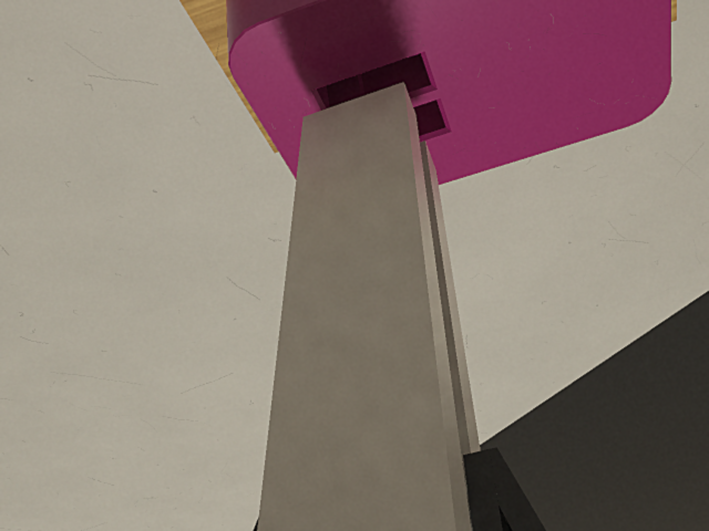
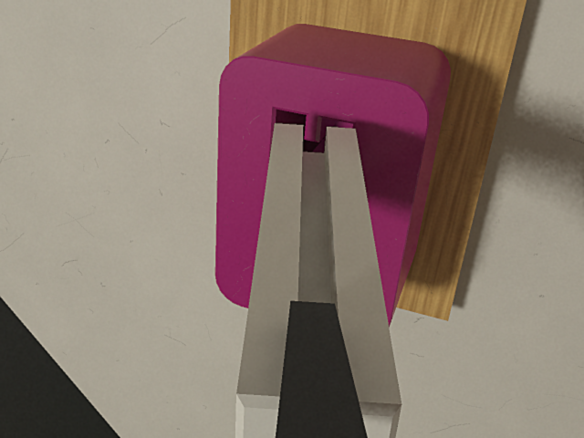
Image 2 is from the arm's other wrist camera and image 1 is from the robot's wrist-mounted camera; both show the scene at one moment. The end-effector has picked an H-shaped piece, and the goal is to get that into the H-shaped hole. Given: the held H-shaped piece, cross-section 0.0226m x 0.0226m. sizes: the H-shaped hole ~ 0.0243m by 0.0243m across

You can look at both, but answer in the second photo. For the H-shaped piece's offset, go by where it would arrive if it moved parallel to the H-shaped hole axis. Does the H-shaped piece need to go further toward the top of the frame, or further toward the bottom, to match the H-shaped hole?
Further toward the bottom
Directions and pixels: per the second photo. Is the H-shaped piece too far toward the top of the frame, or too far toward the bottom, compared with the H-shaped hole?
Too far toward the top
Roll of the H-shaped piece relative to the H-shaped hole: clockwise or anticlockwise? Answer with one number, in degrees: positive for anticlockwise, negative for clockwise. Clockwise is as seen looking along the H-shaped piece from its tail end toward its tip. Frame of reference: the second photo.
1.1
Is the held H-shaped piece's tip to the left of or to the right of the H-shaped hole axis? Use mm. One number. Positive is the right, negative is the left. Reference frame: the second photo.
4.6
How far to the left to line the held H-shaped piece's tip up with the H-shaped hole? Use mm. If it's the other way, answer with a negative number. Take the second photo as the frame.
4.6
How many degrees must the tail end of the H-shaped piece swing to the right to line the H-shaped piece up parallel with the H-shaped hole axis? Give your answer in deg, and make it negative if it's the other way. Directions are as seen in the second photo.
-17.6
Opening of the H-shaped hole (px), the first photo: (384, 111)
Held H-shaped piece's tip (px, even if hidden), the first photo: (371, 141)
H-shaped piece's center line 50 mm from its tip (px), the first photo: (376, 285)
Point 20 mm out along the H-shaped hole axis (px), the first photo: (397, 175)
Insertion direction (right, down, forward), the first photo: [-0.12, -0.80, 0.58]
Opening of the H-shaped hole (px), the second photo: (309, 154)
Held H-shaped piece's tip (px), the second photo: (312, 161)
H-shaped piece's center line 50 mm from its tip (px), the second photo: (312, 251)
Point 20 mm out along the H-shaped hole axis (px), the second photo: (287, 180)
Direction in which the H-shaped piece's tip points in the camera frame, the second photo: [0.03, -0.48, 0.88]
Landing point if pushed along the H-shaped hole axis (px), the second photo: (323, 146)
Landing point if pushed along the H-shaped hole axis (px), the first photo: (364, 104)
